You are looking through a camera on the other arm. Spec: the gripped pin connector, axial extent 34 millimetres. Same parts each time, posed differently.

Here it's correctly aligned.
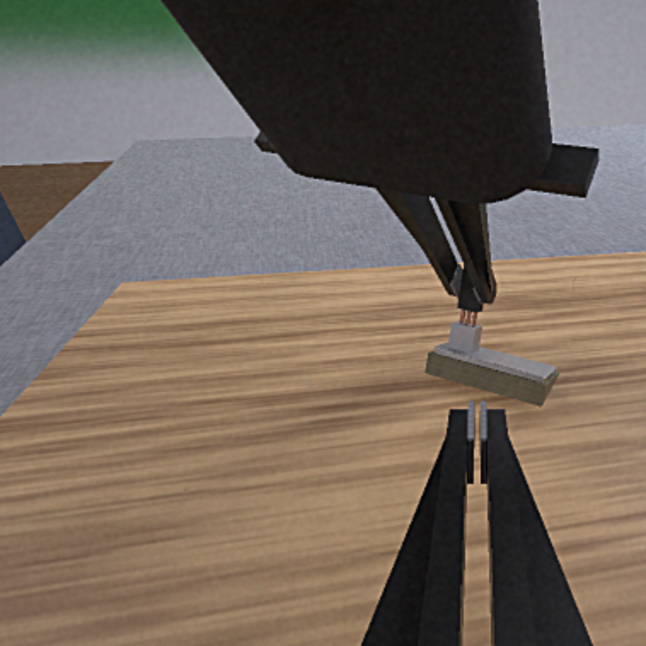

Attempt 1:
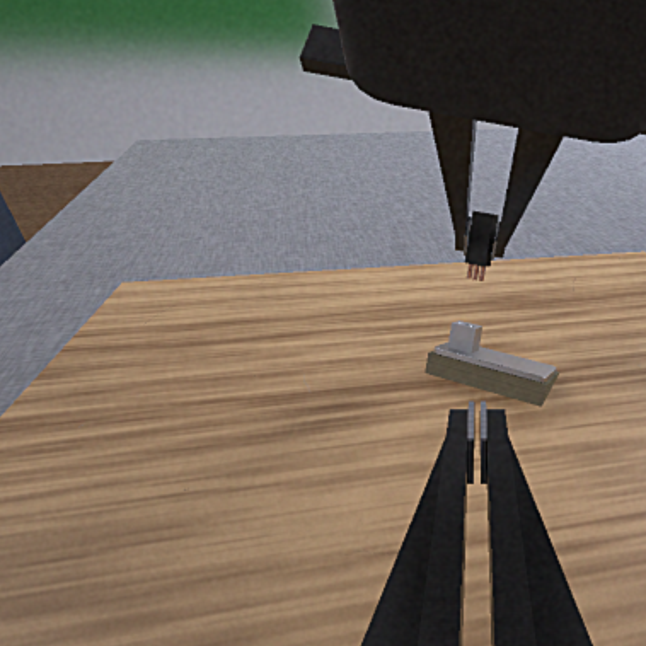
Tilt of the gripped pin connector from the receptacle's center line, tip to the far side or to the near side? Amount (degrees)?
0 deg
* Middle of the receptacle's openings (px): (467, 324)
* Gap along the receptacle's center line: 2.42 cm

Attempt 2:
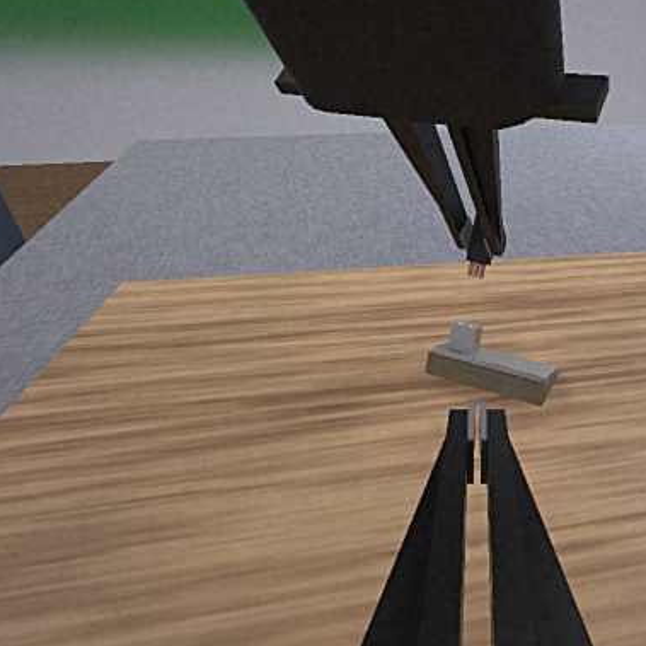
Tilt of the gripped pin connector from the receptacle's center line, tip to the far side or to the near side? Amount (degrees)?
0 deg
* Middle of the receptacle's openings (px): (467, 324)
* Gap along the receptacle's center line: 2.44 cm

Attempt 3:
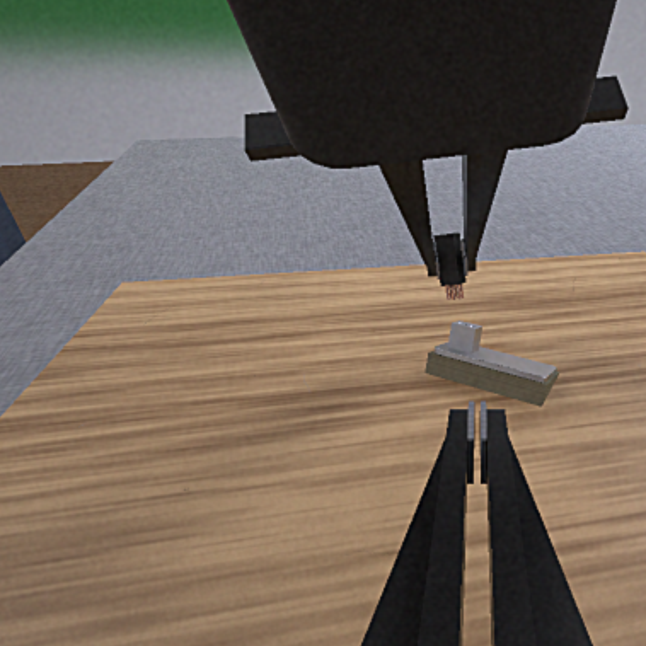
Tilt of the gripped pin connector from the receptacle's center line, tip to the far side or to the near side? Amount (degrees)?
Near side, 1 deg
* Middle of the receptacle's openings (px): (467, 324)
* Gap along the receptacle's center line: 1.19 cm
